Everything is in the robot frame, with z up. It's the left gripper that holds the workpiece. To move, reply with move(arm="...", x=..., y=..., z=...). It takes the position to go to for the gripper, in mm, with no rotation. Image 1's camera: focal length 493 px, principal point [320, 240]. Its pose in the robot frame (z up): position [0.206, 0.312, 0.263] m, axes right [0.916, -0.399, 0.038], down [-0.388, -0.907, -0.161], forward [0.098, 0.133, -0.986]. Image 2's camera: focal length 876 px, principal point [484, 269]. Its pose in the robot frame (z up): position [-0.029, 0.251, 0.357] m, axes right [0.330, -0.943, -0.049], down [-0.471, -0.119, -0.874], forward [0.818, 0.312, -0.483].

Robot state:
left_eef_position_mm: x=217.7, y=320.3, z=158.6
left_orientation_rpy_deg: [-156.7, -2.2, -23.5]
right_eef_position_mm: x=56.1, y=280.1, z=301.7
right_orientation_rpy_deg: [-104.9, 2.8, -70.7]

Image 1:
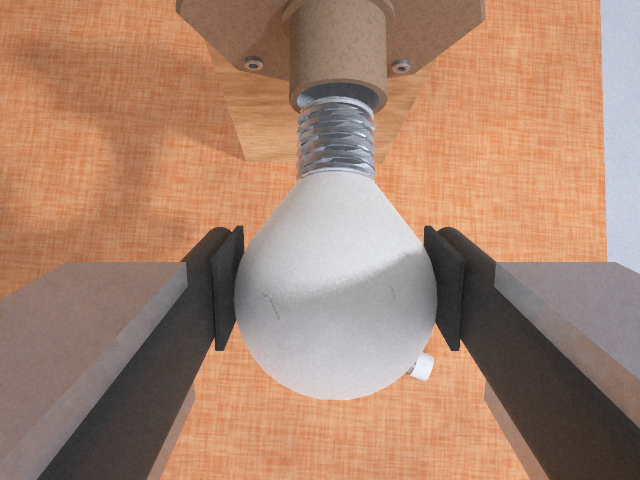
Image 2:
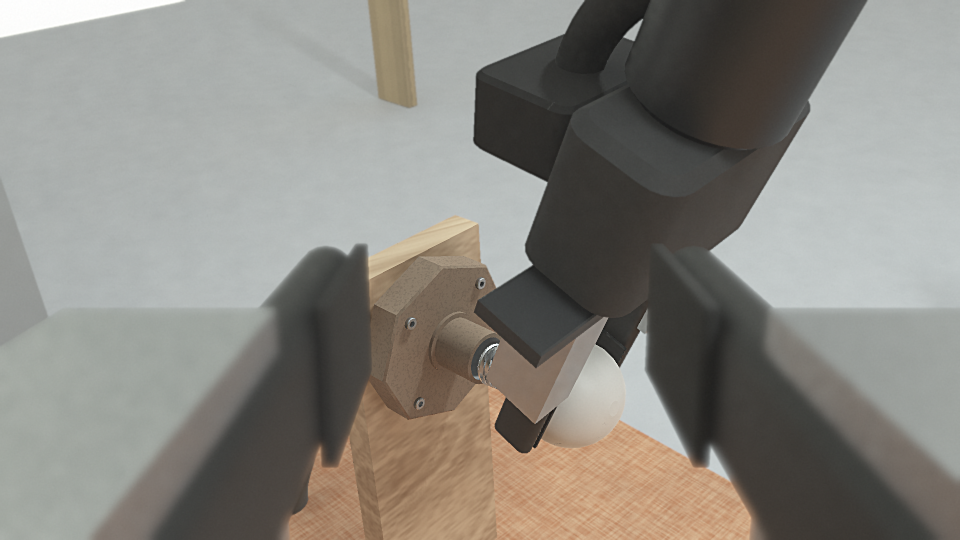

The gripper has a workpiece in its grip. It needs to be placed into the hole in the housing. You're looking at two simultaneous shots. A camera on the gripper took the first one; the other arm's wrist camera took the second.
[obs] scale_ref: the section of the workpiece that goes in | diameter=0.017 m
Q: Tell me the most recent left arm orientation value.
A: [-156.7, -2.2, -23.5]

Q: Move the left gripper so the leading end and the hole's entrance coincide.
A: move(arm="left", x=219.1, y=322.8, z=159.6)
